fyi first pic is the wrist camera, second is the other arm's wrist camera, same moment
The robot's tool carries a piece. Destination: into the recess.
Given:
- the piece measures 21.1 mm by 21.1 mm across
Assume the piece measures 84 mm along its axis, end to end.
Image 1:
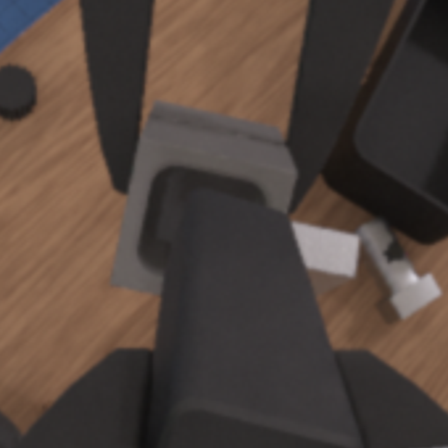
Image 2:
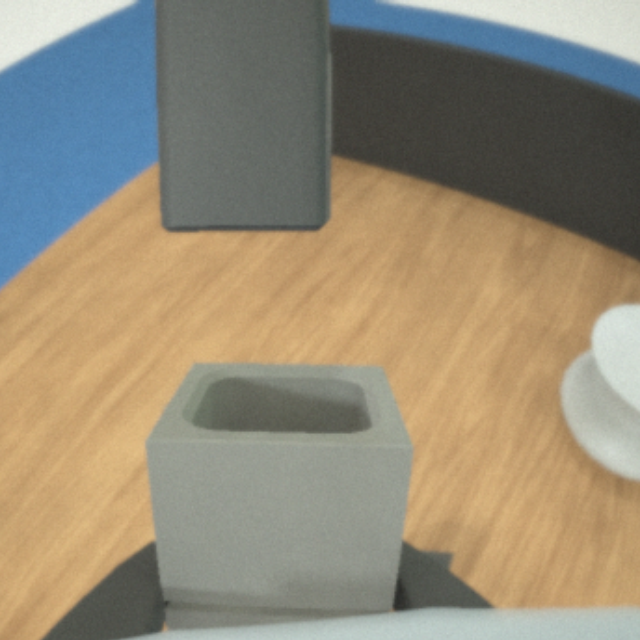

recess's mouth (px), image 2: (283, 395)
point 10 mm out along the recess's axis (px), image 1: (200, 244)
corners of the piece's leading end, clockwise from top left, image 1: (194, 188), (289, 217), (258, 305), (165, 278)

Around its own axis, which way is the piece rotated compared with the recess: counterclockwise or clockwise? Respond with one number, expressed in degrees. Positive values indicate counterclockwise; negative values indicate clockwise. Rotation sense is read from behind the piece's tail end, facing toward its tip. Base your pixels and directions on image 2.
-5
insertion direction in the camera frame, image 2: [0.01, 0.91, 0.42]

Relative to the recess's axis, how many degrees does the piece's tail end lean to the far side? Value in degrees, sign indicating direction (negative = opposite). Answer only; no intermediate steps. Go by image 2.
-1
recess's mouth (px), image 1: (201, 230)
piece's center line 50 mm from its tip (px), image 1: (235, 361)
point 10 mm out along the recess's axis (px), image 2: (284, 335)
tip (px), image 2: (252, 225)
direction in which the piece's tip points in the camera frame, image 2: [0.02, 0.90, 0.43]
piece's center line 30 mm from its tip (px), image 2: (248, 17)
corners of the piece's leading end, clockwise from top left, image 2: (163, 233), (202, 222), (326, 222), (318, 232)
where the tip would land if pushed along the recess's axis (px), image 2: (254, 409)
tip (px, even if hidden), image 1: (227, 248)
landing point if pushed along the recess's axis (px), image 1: (224, 208)

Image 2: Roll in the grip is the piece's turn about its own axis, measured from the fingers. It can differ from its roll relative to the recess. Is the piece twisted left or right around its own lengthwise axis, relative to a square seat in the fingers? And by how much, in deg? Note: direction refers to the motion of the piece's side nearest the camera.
left, 17 degrees

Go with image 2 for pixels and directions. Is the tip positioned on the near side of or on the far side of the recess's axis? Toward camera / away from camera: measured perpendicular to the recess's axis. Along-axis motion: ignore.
near side

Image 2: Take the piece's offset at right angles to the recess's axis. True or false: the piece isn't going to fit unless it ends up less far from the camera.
False

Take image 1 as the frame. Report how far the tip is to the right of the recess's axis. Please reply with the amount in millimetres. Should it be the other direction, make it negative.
5.5
